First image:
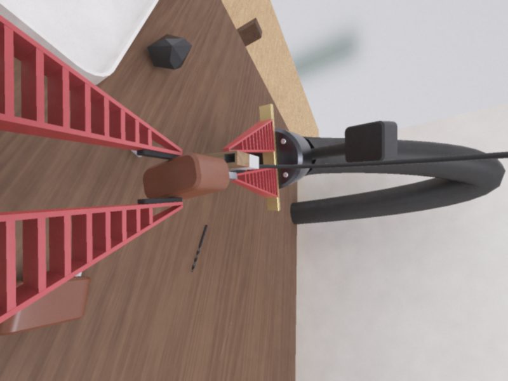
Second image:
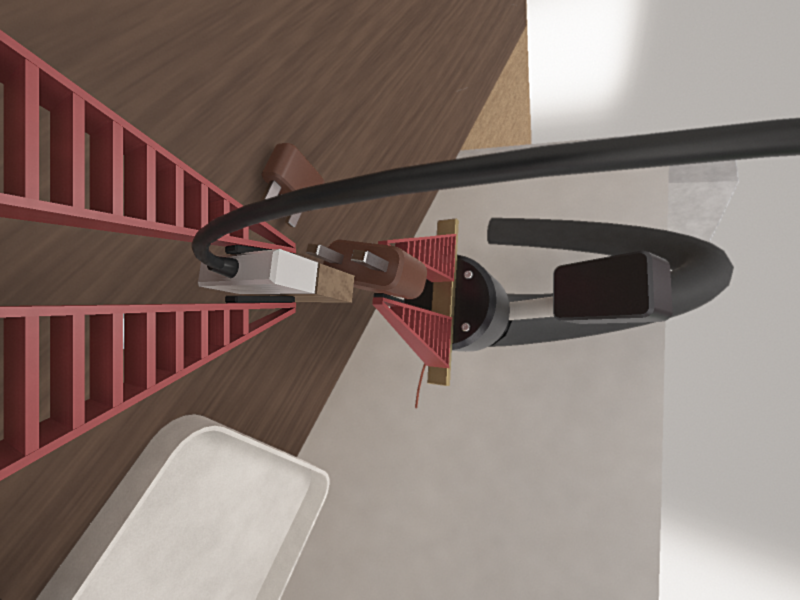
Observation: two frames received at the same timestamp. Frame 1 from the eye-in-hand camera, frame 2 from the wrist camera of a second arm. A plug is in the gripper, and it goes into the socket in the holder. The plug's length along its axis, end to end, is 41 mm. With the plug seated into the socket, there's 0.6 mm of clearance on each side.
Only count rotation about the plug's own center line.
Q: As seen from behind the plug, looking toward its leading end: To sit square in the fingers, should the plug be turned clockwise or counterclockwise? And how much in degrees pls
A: clockwise, 10 degrees
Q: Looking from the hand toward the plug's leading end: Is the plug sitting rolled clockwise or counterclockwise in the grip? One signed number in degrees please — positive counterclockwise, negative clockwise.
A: +10
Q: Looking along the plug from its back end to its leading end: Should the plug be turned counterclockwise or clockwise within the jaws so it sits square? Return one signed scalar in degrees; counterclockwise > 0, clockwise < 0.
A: -10
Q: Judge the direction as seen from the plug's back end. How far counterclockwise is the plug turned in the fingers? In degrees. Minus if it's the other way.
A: +10
